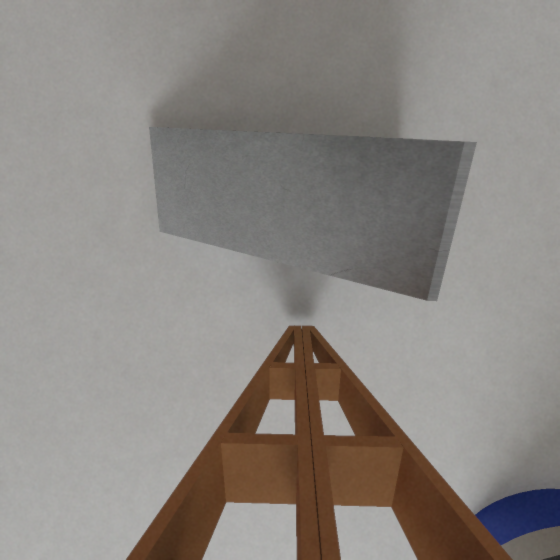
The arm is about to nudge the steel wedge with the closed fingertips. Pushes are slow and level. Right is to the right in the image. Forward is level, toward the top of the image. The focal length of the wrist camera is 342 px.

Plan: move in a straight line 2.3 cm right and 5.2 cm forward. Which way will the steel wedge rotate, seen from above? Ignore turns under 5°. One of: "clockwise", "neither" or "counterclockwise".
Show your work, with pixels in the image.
The push goes from (301, 331) to (388, 169).
In the image, it goes mostly up.
The center of mass is at (311, 196). Projected to the push's height, it's at (308, 190).
The push's line passes right of the center of mass.
Pushing up, right of the center of mass, turns it counterclockwise.
Answer: counterclockwise
